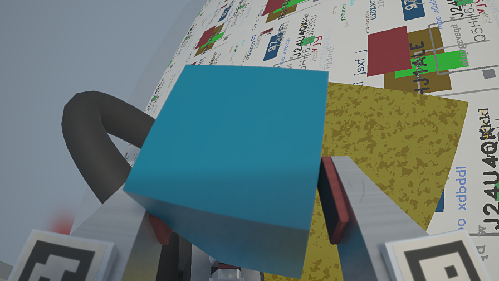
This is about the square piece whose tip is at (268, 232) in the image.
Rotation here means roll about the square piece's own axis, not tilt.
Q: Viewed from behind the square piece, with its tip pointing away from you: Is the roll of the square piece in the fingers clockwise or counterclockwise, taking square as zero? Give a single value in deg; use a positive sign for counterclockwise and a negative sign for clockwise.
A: -14

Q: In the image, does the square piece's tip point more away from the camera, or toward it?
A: away

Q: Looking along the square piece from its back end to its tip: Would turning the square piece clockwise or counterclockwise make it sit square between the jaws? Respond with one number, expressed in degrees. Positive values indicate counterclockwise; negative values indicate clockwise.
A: 14
